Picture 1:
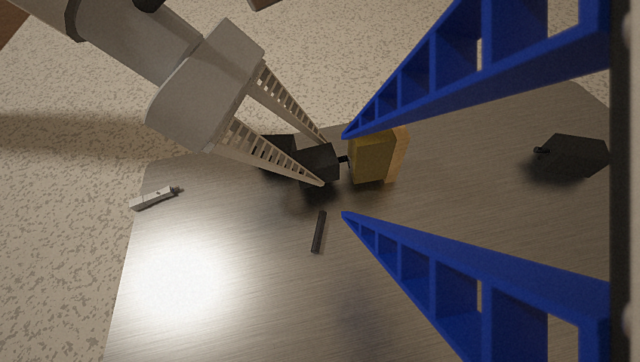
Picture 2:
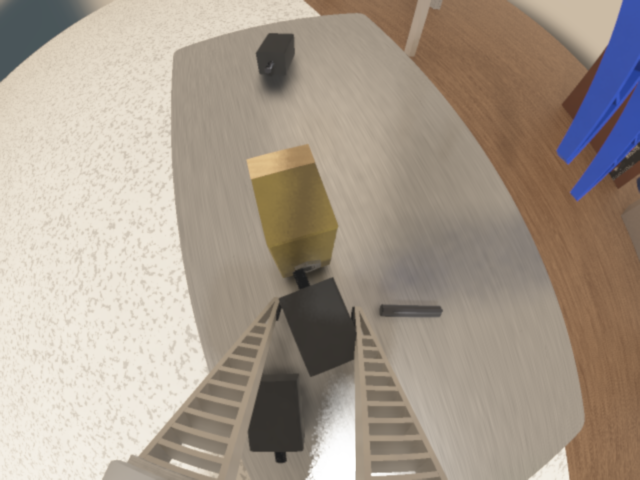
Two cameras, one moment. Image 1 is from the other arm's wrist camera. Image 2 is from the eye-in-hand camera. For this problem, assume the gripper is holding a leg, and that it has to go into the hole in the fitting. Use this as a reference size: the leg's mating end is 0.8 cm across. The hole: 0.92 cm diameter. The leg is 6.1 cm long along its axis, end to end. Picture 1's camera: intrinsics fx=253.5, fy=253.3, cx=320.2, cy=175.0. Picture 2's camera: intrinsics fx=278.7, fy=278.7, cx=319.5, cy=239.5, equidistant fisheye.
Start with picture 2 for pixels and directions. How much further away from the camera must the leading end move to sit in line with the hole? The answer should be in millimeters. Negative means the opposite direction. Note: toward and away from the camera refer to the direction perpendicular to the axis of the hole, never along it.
5

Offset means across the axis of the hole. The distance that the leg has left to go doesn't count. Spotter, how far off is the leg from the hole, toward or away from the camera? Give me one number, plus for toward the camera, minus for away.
+5 mm

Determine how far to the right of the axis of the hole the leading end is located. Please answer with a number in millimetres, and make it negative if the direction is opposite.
-7
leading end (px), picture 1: [347, 158]
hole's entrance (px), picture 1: [349, 165]
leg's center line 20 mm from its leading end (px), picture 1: [330, 162]
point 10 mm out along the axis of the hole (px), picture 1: [340, 166]
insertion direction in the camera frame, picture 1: [0.98, -0.18, 0.05]
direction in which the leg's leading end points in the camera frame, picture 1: [0.96, -0.25, 0.10]
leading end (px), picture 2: [298, 270]
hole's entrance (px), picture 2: [308, 268]
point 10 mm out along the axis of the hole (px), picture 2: [313, 283]
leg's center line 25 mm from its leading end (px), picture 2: [313, 308]
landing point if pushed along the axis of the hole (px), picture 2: [297, 269]
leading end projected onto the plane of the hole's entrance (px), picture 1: [347, 157]

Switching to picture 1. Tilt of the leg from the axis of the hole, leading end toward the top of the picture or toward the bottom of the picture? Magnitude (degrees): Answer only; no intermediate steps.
4° up
